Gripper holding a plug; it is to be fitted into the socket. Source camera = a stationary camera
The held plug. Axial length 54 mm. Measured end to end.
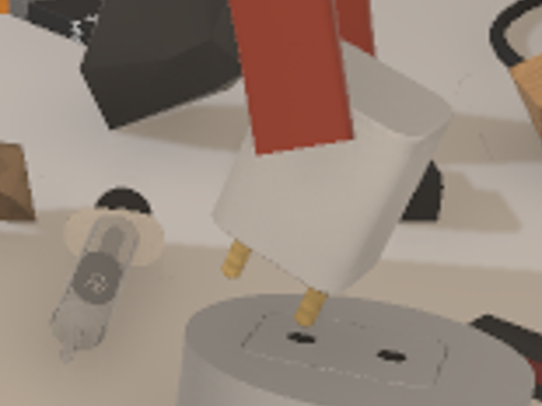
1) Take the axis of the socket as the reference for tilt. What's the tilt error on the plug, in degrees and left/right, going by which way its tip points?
15° left

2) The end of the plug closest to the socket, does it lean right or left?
It leans left.

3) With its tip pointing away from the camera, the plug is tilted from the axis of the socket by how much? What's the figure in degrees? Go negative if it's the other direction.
15

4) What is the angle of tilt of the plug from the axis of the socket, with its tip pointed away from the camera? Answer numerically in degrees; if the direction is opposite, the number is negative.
15

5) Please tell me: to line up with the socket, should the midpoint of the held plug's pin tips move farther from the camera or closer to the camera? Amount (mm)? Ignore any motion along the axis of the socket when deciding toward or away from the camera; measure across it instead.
Can't tell exactly from this view: somewhere between 8 mm closer and 2 mm farther. A closer look or another angle would help.

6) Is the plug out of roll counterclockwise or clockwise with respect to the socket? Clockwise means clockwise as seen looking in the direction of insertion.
clockwise

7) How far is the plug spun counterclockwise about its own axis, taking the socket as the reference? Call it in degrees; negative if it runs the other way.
-12

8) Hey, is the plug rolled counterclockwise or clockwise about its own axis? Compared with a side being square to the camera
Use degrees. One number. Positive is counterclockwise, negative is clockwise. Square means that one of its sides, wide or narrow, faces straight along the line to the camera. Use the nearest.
-15

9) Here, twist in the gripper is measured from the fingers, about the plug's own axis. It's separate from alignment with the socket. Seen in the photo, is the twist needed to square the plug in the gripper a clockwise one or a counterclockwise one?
It's a counterclockwise twist.

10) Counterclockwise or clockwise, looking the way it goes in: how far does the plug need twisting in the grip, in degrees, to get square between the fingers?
counterclockwise, 6 degrees

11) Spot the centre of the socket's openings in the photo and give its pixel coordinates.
[346, 347]

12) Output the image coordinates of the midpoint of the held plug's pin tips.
[265, 297]

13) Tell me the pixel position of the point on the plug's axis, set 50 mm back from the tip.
[360, 101]

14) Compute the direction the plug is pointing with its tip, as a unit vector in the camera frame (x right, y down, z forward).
[-0.27, 0.75, 0.60]

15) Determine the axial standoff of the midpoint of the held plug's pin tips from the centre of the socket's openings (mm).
7 mm

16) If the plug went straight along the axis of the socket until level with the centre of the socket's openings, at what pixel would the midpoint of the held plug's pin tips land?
[261, 326]
